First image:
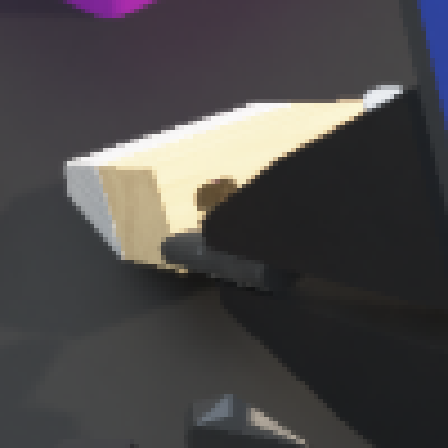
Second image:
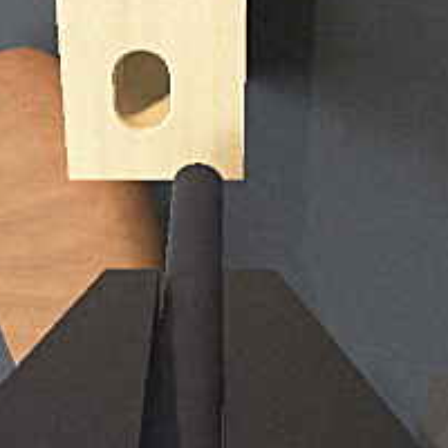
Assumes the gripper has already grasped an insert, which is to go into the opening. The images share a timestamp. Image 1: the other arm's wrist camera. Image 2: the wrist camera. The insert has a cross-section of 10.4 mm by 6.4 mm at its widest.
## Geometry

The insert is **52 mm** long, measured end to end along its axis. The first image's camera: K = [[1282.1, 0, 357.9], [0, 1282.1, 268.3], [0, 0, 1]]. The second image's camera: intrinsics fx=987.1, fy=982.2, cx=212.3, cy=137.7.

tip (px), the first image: (182, 247)
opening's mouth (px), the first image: (217, 196)
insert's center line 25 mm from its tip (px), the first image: (228, 257)
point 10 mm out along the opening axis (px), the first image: (238, 198)
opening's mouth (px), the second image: (143, 91)
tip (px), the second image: (198, 197)
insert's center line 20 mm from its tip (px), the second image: (193, 295)
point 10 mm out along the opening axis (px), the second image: (137, 124)
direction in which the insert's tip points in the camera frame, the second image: [0.01, -0.49, 0.87]
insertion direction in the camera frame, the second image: [0.00, -0.44, 0.90]
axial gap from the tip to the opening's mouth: 5 mm
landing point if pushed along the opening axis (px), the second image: (198, 180)
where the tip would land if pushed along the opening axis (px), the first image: (174, 245)
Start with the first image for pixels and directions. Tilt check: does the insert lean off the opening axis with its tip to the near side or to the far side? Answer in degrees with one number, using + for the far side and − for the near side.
3
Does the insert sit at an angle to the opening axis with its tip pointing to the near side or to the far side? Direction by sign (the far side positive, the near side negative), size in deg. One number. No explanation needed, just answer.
3
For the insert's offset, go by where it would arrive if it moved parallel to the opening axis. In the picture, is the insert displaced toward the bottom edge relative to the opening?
Yes
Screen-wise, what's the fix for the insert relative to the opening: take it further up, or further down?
Take it further up on the screen.
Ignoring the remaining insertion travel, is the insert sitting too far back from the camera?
No.
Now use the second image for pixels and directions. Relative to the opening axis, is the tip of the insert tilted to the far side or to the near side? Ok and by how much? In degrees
3° to the near side
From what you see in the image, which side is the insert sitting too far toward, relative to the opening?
The right
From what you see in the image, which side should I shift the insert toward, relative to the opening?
The left
